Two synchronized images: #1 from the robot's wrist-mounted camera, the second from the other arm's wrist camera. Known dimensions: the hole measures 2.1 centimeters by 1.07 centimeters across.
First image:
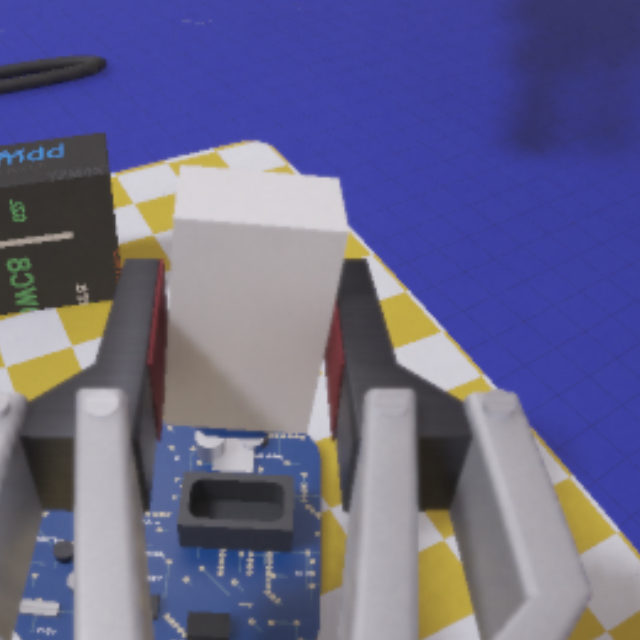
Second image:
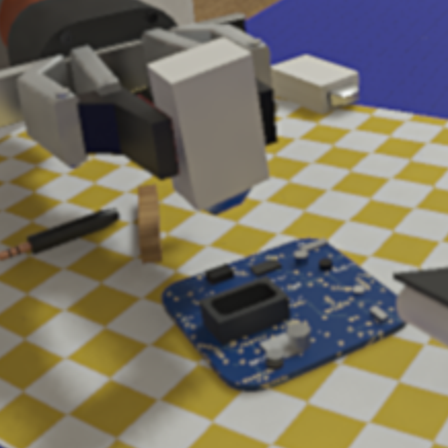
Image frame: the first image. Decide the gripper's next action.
Swing the gripped part's upper end 5.6 deg to the left and 3.6 deg toward the viewer, pivoting on its tip. Twist it 3.2 deg clockwise, as seen from its upper end. Shift the gripped part 5.7 mm away from the viewer. Then slide it straight in.
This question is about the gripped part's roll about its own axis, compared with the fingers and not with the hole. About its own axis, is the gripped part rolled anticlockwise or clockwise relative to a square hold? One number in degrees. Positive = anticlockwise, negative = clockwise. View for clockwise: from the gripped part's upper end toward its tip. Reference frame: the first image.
0.2
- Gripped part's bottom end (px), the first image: (232, 429)
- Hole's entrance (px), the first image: (236, 500)
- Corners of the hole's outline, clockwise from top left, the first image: (191, 478), (285, 482), (283, 522), (187, 517)
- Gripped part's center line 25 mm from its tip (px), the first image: (244, 326)
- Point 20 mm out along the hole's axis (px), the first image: (236, 443)
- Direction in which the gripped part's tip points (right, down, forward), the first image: [-0.10, 0.78, 0.62]
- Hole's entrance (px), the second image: (243, 298)
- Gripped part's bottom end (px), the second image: (225, 206)
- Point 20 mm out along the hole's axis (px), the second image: (236, 245)
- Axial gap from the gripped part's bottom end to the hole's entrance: 31.2 mm
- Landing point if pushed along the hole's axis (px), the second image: (236, 290)
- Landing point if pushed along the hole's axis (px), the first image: (233, 521)
